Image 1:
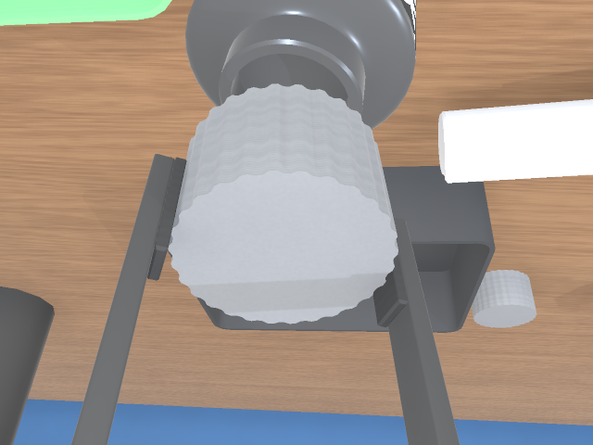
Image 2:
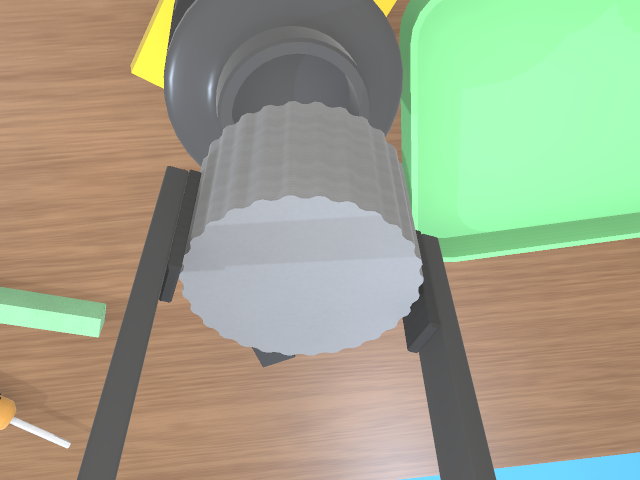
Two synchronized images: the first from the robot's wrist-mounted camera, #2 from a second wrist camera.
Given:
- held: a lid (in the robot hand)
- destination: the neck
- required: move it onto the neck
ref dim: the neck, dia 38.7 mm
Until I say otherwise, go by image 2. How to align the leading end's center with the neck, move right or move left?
Right

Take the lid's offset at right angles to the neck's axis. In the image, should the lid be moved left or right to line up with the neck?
Right

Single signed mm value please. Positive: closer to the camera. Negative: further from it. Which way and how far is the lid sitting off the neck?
-4

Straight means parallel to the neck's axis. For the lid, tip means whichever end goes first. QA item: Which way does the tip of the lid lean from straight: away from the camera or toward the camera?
The tip leans 7° toward the camera.

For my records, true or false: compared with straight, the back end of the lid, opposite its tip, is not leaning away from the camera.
False

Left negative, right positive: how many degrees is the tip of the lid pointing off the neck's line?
11°
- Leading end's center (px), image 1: (283, 168)
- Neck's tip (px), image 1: (289, 104)
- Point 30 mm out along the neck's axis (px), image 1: (270, 191)
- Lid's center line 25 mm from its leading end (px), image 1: (284, 250)
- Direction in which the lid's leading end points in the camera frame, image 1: [-0.02, -0.70, 0.72]
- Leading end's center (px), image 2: (302, 190)
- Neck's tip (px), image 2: (296, 118)
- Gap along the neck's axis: 27 mm
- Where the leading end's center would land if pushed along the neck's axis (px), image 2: (286, 137)
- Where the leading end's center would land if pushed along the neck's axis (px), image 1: (299, 90)
